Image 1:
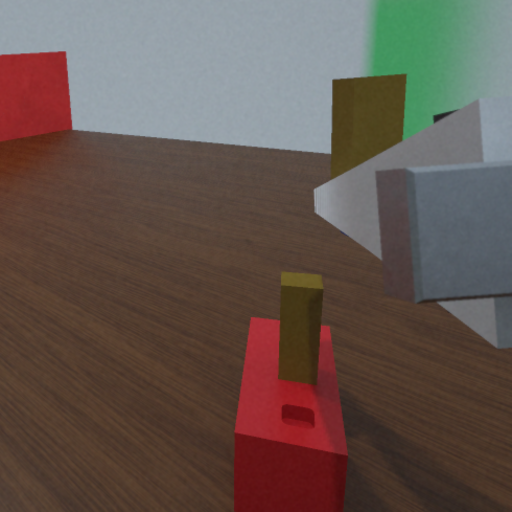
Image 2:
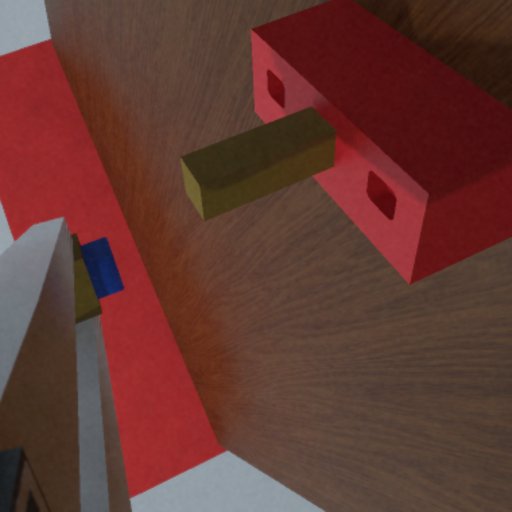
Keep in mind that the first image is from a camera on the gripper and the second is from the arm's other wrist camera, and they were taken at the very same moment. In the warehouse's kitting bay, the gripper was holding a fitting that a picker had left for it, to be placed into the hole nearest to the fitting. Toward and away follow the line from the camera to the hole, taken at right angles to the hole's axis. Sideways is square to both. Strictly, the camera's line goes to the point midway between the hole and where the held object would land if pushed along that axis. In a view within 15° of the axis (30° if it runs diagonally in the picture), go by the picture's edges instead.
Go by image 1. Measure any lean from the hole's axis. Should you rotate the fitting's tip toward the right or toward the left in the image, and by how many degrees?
Toward the left, 2°
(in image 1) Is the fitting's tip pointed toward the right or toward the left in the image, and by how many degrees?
Toward the right, 2°
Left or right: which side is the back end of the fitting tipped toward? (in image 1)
Left
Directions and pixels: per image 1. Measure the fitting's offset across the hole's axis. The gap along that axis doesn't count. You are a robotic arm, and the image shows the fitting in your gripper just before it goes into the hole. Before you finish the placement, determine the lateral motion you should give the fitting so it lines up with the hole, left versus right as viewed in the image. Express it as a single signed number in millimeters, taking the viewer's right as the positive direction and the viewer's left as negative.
-15.0 mm
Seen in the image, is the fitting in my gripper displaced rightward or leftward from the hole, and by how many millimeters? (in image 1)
Rightward, 15.0 mm
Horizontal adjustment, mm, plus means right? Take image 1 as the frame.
-15.0 mm
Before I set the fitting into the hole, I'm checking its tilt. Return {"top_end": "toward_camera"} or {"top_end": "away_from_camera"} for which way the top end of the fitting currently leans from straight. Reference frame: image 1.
{"top_end": "away_from_camera"}
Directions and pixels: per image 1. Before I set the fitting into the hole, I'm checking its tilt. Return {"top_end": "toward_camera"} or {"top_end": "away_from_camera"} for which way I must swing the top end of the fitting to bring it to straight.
{"top_end": "toward_camera"}
